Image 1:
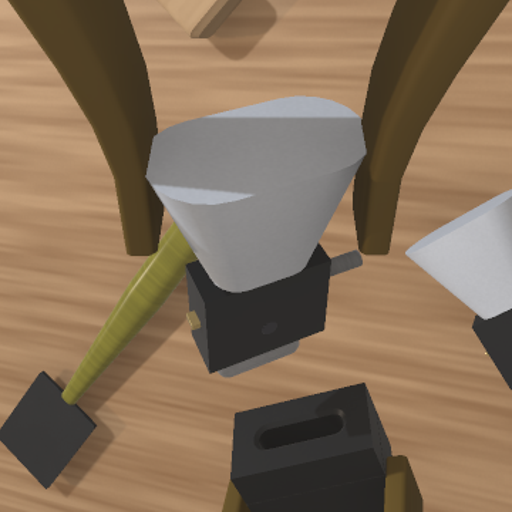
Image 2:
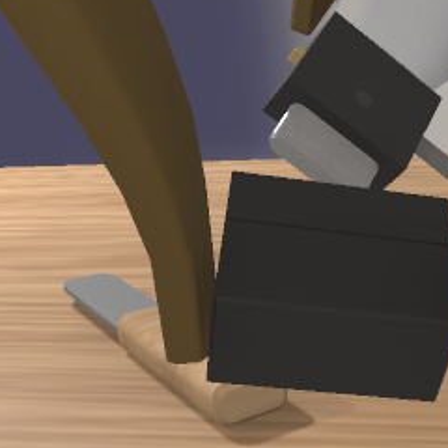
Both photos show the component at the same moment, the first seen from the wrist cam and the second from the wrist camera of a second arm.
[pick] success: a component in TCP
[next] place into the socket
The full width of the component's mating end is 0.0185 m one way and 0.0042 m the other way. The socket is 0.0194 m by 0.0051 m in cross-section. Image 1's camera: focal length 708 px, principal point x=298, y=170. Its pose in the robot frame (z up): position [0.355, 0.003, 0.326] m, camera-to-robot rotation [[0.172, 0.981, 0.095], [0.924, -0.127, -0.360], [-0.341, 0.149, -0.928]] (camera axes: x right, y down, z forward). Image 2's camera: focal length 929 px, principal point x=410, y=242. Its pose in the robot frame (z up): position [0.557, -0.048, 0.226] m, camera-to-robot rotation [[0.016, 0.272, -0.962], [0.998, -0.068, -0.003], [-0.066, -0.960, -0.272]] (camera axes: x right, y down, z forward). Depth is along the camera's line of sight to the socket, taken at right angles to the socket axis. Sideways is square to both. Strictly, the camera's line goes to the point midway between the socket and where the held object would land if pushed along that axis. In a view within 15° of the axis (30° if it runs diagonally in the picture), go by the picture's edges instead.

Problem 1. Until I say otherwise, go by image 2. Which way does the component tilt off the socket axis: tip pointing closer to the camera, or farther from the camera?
Farther
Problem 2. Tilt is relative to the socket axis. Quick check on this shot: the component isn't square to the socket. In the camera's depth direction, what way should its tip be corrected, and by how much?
Toward the camera, 5°
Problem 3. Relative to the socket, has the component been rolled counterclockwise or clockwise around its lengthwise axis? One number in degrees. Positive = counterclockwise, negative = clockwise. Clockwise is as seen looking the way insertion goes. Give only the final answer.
24
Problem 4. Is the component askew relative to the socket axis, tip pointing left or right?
Left
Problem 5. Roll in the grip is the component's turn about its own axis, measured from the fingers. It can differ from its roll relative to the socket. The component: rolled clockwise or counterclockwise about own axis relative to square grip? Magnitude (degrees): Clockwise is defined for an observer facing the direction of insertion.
Counterclockwise, 24°
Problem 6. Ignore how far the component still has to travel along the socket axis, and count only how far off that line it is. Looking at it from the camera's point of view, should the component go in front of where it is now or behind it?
front
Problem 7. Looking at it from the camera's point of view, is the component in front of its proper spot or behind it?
behind
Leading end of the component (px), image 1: x=258, y=357
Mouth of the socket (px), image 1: x=299, y=429
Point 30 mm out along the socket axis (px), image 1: x=251, y=336
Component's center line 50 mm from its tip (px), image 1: x=259, y=176
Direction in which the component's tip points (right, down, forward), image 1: [-0.04, 0.77, 0.64]
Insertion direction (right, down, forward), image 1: [0.31, 0.80, 0.52]
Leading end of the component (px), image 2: x=314, y=172
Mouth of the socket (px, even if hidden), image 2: x=334, y=228
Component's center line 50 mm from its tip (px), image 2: x=411, y=11
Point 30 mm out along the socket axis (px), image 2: x=337, y=108
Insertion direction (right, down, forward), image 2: [0.04, 0.69, -0.72]
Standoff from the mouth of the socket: 18.6 mm
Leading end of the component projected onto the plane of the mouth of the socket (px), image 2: x=310, y=250
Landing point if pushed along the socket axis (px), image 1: x=286, y=412
